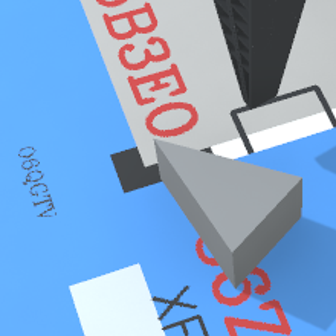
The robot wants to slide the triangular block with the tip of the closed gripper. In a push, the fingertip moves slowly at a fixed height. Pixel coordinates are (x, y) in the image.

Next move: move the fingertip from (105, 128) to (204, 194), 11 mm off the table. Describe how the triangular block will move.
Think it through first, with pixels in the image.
In the image, it goes mostly right.
The center of mass is at (230, 208).
The push's line passes through the center of mass.
Pushing right, through the center of mass, slides it with almost no turn.
Answer: It slides along with almost no turn.
